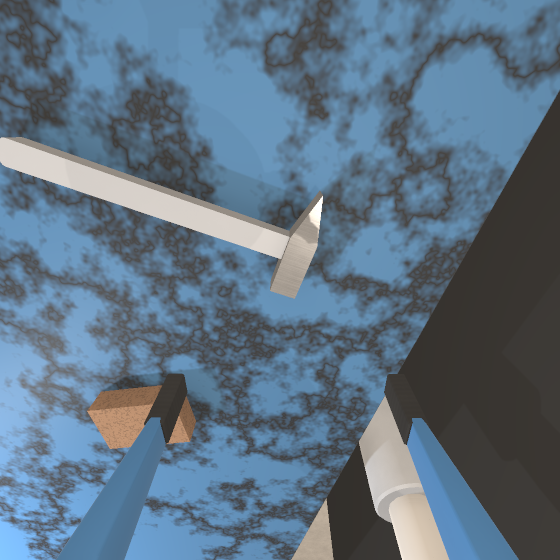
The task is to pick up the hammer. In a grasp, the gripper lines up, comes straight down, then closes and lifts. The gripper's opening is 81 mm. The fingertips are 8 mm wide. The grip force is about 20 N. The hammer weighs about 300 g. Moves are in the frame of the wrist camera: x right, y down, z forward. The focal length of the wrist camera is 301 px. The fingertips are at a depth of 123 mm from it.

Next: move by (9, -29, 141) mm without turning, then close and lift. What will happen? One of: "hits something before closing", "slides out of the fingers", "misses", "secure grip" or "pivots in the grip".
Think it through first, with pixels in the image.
Open fingertips: (246, 294) and (338, 294)
Their height above the table: 10 mm
Way in: clear.
The fingers overlap it by 12 mm from their tips.
They meet a corner or a slope.
That's too steep for friction to hold.
Answer: slides out of the fingers

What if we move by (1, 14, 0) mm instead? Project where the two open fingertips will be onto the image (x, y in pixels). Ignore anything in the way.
(188, 416) and (387, 416)

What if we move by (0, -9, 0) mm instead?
(186, 360) and (385, 360)

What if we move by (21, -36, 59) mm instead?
(250, 289) and (385, 289)

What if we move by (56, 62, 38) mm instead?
(312, 475) and (465, 476)

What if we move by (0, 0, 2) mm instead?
(188, 381) and (383, 381)

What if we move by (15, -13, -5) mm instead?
(219, 354) and (427, 354)

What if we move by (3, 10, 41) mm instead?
(216, 375) and (364, 375)

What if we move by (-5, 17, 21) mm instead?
(190, 403) and (359, 403)
